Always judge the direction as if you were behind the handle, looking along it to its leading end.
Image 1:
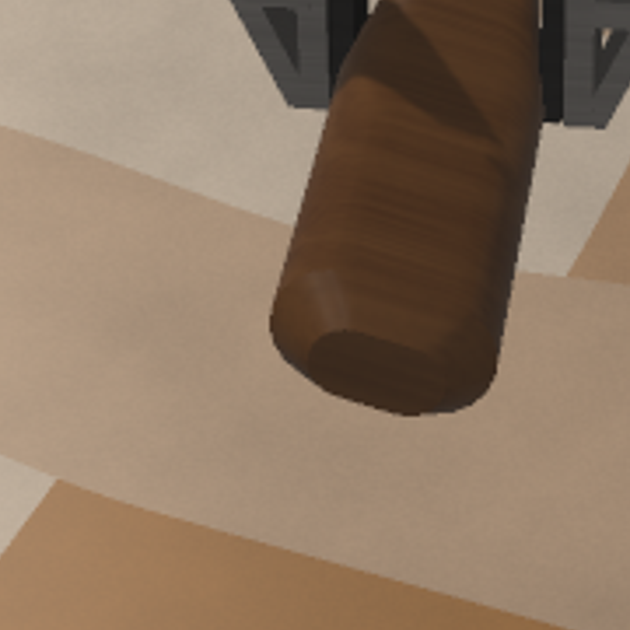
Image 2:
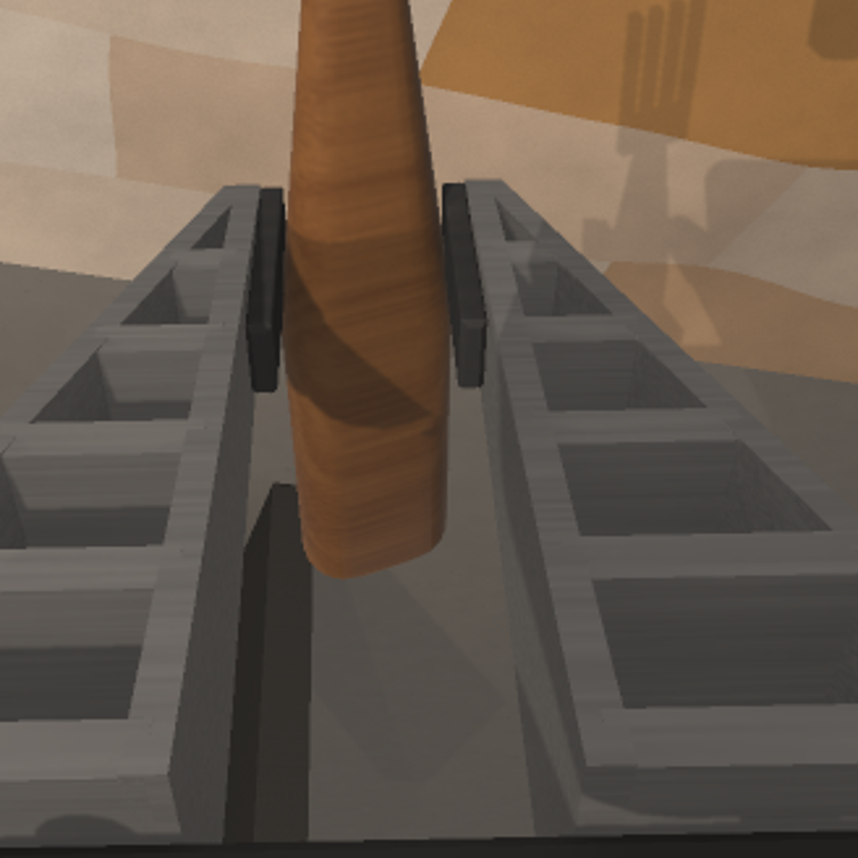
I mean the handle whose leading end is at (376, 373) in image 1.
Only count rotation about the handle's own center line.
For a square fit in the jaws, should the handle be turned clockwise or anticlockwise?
clockwise
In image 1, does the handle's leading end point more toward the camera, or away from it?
toward
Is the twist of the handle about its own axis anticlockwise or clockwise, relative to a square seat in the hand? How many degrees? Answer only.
anticlockwise, 15.8°
